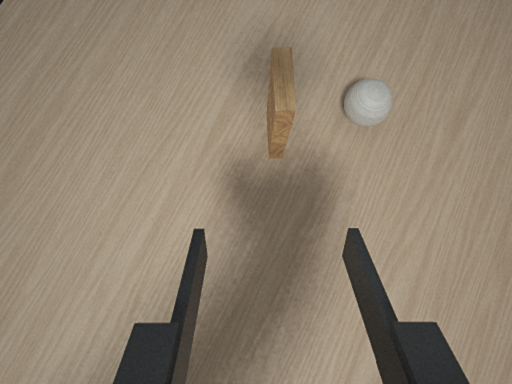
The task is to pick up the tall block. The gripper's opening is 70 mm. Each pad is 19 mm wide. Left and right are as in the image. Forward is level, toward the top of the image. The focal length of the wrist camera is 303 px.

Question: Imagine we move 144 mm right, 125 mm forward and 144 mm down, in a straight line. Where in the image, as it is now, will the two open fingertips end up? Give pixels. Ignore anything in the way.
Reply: (368, 125) and (435, 125)

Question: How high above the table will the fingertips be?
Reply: 42 mm

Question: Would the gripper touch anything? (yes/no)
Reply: no
